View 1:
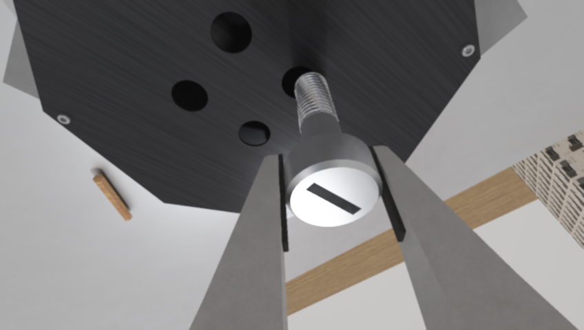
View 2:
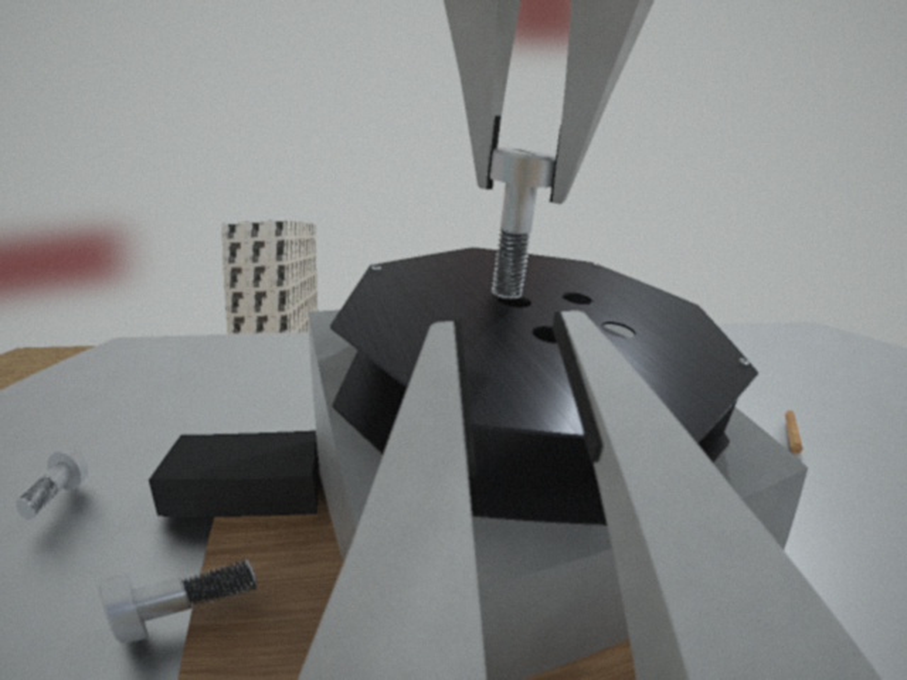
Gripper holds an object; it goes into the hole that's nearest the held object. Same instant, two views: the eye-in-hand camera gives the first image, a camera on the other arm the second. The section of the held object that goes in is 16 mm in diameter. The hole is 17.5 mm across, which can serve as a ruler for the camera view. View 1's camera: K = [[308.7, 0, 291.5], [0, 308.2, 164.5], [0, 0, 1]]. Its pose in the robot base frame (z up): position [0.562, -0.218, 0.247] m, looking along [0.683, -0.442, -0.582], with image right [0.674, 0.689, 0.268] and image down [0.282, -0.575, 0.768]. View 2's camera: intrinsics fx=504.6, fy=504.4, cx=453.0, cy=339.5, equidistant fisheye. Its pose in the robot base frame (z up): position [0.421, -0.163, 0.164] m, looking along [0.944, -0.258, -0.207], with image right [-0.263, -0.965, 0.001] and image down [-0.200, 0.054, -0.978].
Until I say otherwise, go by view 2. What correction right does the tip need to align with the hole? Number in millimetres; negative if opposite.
5
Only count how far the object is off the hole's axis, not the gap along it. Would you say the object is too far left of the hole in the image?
Yes
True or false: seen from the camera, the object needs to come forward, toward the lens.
True
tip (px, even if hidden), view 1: (310, 86)
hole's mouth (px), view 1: (299, 83)
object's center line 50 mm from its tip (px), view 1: (325, 154)
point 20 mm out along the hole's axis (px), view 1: (303, 105)
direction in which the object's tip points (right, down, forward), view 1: [-0.06, -0.67, 0.74]
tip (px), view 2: (506, 293)
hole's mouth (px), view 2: (514, 300)
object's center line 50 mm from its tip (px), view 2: (520, 196)
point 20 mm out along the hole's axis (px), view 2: (520, 263)
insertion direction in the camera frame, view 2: [-0.09, 0.89, 0.45]
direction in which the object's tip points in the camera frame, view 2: [-0.09, 0.89, 0.45]
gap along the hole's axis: 2 mm
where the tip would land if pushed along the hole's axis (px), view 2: (505, 297)
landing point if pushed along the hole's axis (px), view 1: (310, 84)
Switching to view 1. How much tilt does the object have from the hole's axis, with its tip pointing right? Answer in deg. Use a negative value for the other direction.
0.1
